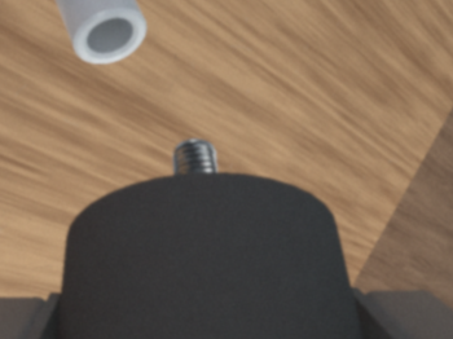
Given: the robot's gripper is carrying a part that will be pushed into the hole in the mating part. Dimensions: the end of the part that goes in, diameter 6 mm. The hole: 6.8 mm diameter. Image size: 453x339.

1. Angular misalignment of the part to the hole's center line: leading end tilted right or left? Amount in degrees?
Right, 17°
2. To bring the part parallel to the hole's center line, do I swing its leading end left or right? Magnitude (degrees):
Left, 17°
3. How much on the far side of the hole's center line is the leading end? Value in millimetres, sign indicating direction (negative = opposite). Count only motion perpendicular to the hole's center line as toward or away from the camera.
7.4
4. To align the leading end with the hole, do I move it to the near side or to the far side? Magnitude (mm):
Near side, 7.4 mm
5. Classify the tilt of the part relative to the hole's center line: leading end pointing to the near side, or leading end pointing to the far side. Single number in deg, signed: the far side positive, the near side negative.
14
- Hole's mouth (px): (111, 39)
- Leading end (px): (193, 150)
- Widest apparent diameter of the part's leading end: 42 px
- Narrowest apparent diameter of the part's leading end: 25 px
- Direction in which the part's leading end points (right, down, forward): [-0.01, -0.82, 0.58]
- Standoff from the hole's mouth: 17.3 mm
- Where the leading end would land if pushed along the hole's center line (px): (150, 56)
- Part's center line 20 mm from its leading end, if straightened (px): (256, 286)
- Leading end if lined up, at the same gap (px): (155, 141)
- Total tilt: 22°
